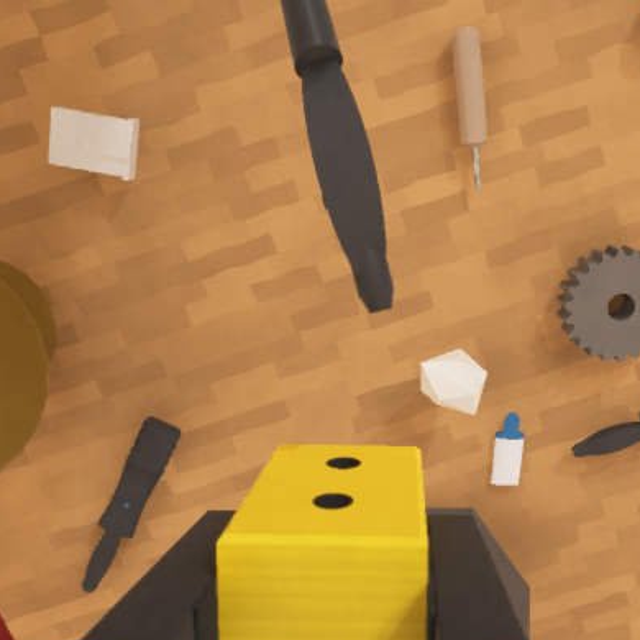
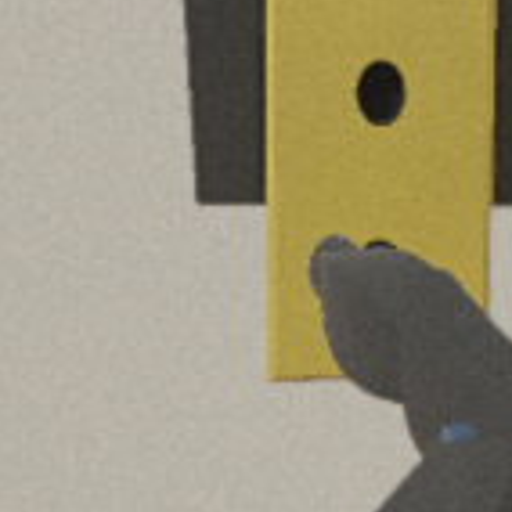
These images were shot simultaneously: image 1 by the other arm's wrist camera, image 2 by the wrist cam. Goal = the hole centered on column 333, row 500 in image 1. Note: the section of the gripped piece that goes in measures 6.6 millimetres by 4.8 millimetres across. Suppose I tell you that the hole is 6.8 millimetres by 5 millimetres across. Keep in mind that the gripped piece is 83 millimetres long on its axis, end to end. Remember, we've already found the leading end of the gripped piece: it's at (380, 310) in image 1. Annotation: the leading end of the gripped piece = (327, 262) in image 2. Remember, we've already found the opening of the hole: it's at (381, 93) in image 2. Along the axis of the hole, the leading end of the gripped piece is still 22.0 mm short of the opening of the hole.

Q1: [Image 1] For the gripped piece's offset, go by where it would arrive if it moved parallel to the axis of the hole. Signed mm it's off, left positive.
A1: -6 mm
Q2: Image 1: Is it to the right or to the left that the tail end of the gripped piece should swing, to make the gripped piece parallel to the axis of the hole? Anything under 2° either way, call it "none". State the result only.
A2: Right
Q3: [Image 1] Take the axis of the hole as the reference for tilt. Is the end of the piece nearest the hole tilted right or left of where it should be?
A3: right
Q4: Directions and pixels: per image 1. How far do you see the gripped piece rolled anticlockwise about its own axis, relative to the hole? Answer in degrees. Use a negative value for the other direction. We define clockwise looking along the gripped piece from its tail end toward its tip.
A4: 3
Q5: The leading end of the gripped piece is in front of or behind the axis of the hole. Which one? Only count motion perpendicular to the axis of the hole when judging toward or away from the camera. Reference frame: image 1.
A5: Behind
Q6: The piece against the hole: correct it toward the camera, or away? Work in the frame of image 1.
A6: toward the camera
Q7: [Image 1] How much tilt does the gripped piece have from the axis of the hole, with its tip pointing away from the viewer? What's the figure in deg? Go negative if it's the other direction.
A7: -4
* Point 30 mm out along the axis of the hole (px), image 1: (333, 248)
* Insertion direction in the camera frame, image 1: [-0.01, 0.98, 0.19]
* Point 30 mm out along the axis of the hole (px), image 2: (390, 135)
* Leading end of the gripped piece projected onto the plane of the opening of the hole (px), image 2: (327, 218)
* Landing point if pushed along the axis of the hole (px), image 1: (378, 473)
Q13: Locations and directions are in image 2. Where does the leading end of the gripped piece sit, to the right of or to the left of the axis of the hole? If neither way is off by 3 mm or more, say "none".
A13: Left
